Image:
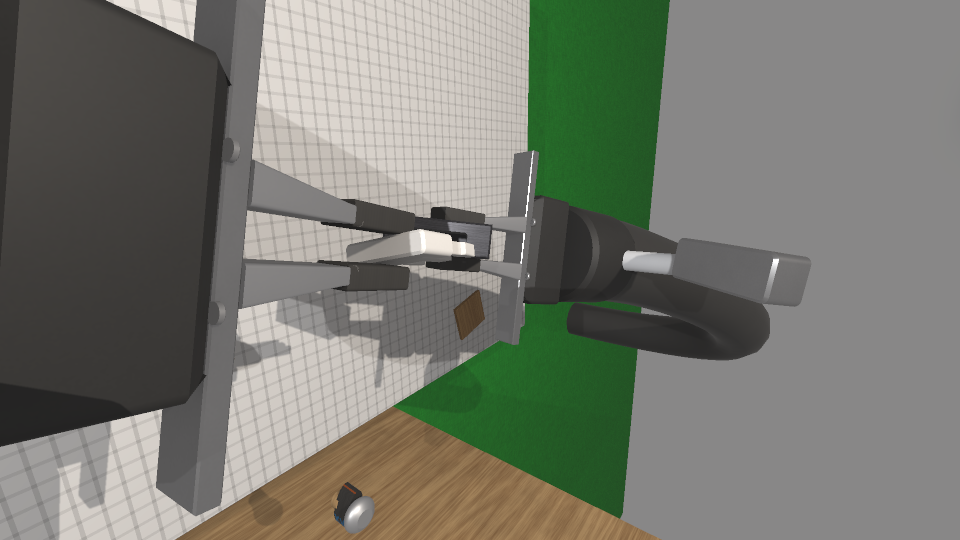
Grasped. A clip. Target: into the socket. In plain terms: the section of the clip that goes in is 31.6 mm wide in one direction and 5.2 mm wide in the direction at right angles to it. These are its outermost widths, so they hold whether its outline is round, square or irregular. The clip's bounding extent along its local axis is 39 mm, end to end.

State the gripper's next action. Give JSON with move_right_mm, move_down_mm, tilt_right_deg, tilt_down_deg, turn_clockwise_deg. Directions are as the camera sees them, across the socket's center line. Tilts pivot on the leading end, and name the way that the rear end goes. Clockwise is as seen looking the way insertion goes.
{"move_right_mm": -6.8, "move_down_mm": -9.2, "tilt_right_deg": 32, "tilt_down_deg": 4, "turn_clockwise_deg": 13}
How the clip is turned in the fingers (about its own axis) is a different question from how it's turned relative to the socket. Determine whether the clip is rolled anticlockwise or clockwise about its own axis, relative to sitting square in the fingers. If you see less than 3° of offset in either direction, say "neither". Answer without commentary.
anticlockwise
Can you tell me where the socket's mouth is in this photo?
(433, 236)
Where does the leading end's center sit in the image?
(445, 255)
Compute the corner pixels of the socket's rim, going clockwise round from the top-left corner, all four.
(400, 225), (467, 233), (466, 246), (398, 239)
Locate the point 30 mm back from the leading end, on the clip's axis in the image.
(399, 250)
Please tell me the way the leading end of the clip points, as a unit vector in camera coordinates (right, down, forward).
[0.48, 0.03, 0.88]
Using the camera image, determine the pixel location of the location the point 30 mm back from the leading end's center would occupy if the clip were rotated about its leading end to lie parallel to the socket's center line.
(442, 255)
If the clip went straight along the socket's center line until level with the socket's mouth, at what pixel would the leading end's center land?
(447, 255)
